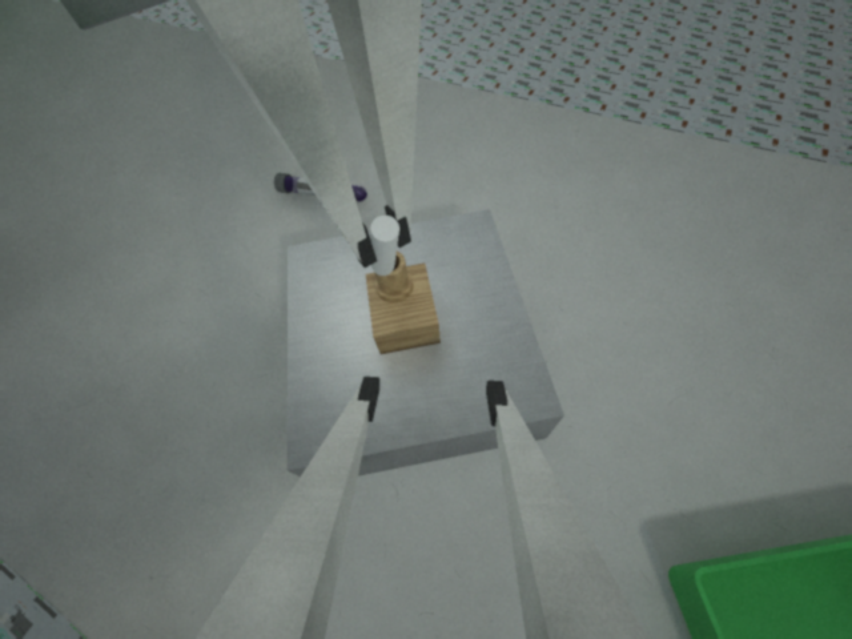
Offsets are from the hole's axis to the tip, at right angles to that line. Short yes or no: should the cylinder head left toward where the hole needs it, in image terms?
No
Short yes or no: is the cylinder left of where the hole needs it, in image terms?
Yes
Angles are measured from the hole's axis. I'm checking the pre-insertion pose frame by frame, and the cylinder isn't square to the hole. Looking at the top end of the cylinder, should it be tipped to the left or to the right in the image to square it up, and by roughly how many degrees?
To the left, about 7.0°
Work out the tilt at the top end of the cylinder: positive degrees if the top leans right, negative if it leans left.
+7.0°
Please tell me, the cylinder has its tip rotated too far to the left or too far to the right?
Too far to the left.
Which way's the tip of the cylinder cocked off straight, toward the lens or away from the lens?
Away
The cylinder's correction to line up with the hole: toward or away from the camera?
Away
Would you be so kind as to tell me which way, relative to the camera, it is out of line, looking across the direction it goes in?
Toward the camera
